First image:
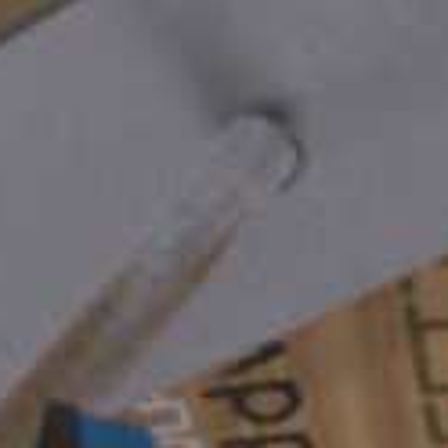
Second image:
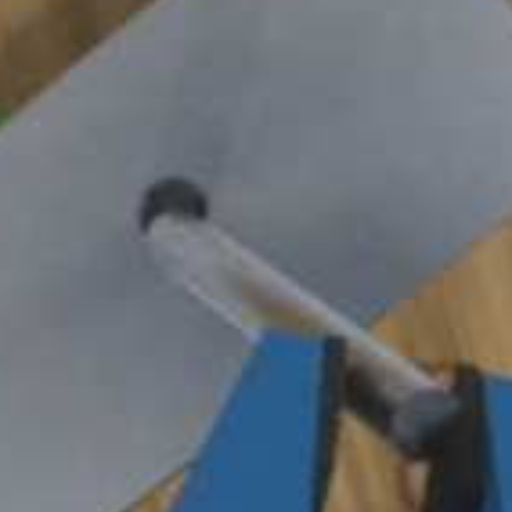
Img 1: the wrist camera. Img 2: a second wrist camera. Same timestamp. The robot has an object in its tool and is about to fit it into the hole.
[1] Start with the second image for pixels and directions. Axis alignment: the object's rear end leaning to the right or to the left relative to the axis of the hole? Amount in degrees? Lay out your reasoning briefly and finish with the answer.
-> Leading end at [175, 238]
50 mm back along its center line: [365, 379]
If it were straight, that would be at [130, 340]
The difference has a component of 232.3 px to the right
At about 11.66 px/mm, that's 232.3 / 11.66 = 19.9 mm
Its rear end leans asin(19.9 / 50) = 23° that way, so its leading end points to the left
Answer: 23° right

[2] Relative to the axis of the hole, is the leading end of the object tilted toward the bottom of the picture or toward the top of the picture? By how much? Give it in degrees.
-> 5° up

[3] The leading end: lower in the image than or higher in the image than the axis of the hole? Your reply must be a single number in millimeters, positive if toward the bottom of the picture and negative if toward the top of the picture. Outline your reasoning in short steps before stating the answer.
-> Leading end at [175, 238], hole at [173, 213]
Gap along the axis ≈ 1.5 mm
Pushed straight in, it lands at [176, 236]
Its miss has a component of 23.2 px toward the bottom of the picture
Scale that way ≈ 8.93 px/mm
Offset = 23.2 / 8.93 = 2.6 mm
Answer: 2.6
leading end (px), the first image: [260, 149]
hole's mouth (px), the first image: [260, 162]
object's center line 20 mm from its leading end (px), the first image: [162, 268]
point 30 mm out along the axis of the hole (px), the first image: [260, 401]
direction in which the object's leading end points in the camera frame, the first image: [0.49, -0.55, 0.67]
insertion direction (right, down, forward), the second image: [-0.02, -0.23, 0.97]
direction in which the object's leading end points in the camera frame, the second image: [-0.41, -0.30, 0.86]
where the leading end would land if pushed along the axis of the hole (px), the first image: [260, 139]
